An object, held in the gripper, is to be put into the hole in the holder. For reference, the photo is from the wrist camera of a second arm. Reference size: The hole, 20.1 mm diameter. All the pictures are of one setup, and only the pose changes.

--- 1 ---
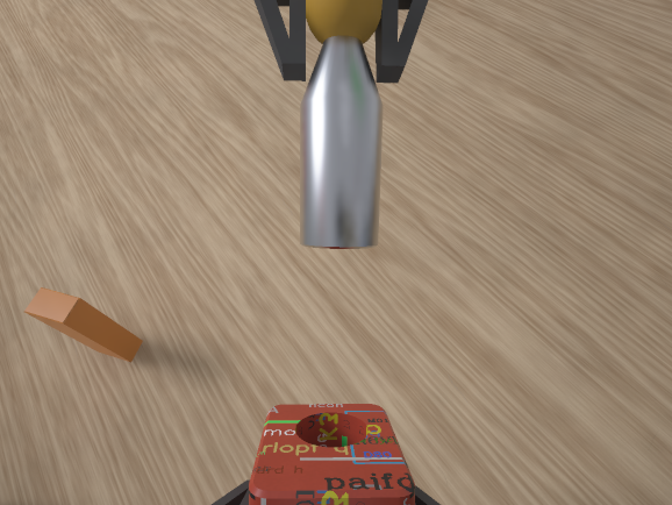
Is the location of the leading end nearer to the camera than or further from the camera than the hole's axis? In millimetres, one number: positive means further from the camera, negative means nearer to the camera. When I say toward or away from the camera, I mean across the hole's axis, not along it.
-7
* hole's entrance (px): [331, 428]
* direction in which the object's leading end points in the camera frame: [-0.01, 0.98, 0.18]
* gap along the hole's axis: 51 mm

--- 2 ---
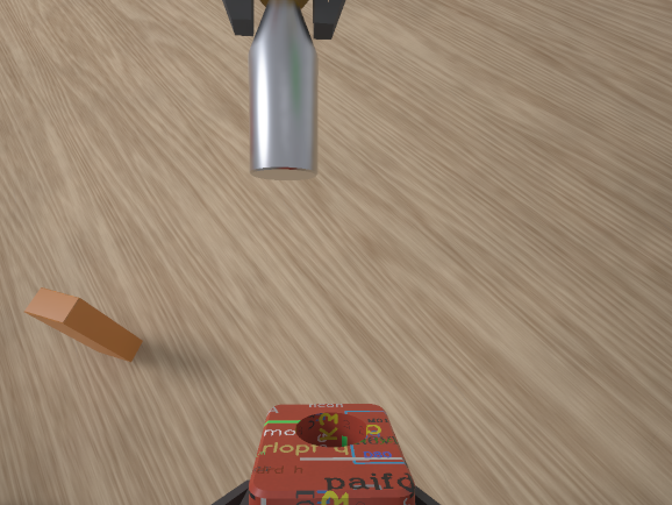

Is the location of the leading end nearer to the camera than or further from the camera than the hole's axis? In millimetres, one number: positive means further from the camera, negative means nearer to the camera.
10
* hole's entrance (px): [331, 428]
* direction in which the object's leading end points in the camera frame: [0.00, 1.00, 0.08]
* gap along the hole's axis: 70 mm

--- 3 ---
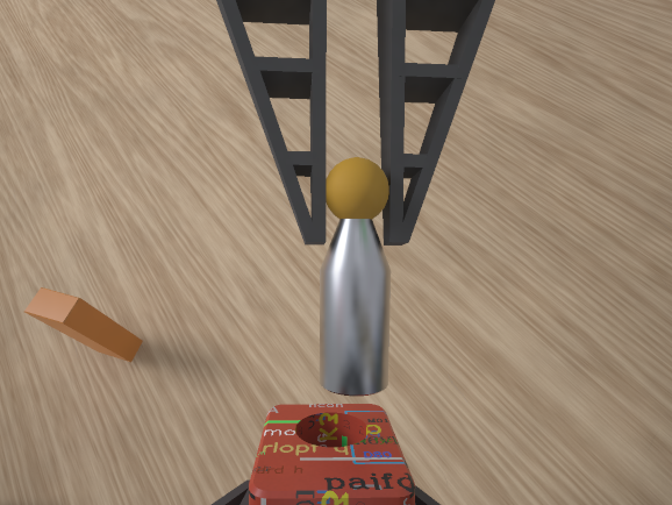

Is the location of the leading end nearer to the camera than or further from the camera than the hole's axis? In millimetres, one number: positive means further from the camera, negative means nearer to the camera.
3
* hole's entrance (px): [331, 428]
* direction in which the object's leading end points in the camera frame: [-0.01, 0.99, 0.11]
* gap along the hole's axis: 12 mm

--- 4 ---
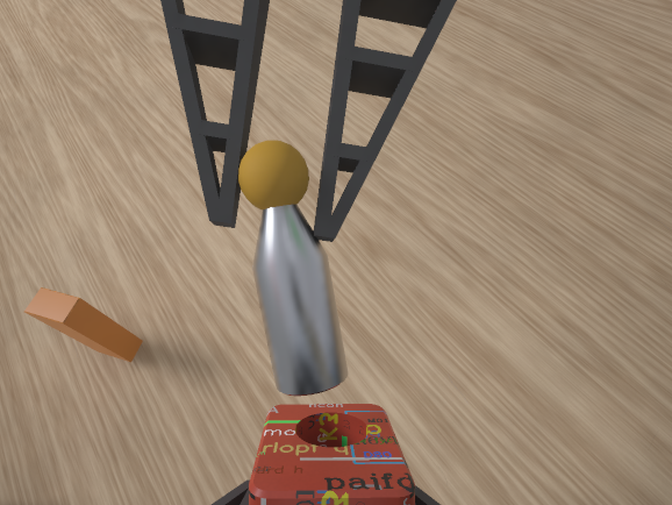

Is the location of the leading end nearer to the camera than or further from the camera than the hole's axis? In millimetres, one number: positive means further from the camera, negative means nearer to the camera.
-4
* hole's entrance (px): [331, 428]
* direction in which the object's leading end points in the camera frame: [0.17, 0.98, 0.13]
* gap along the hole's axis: 15 mm

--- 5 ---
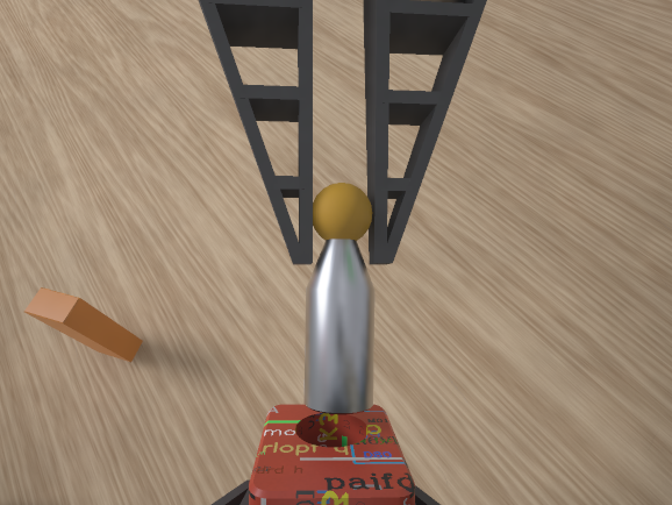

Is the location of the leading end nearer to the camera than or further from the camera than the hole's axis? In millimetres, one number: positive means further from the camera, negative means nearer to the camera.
1
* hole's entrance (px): [331, 428]
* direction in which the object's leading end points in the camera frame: [-0.02, 1.00, -0.01]
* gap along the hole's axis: 7 mm
